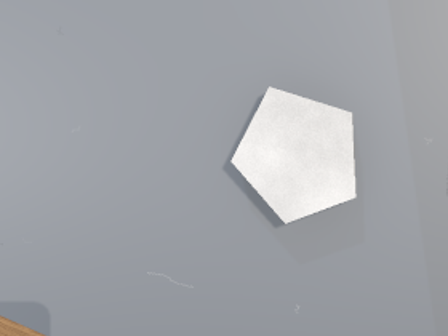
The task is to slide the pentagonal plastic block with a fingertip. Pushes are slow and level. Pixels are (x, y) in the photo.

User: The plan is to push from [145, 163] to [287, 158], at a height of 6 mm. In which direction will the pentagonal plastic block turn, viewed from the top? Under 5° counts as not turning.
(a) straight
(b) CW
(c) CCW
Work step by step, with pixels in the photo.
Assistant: In the photo, it goes mostly right.
The center of mass is at [300, 157].
The push's line passes through the center of mass.
Pushing right, through the center of mass, slides it with almost no turn.
Answer: a
